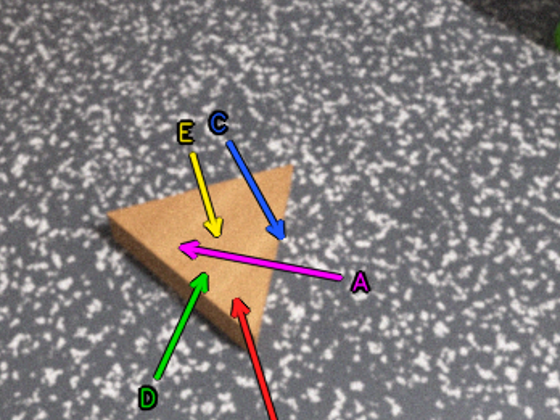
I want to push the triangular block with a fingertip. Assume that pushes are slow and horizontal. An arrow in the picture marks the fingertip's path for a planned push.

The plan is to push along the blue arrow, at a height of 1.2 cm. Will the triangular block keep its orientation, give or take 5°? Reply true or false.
false
